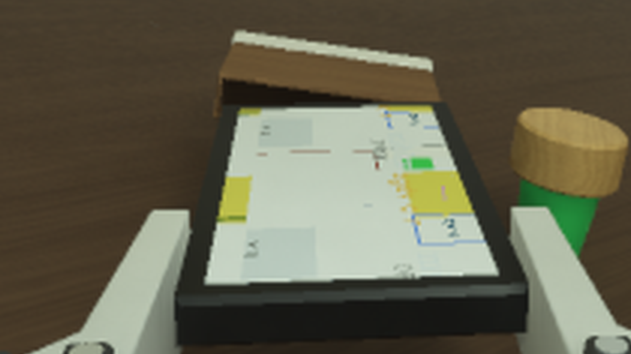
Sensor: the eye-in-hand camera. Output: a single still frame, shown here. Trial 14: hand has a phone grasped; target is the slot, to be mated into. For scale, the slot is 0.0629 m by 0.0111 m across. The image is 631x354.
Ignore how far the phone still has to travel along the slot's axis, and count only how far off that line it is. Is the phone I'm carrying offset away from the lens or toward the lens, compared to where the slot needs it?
It's offset toward the lens.
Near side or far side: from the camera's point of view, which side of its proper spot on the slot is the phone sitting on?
Near side
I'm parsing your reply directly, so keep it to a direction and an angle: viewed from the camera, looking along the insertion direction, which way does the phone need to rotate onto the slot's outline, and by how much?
clockwise 9°
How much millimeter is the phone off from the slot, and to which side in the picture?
2.3 mm to the right
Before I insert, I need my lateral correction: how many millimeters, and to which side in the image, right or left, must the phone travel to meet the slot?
2.3 mm, left
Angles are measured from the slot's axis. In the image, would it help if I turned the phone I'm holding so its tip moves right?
Yes
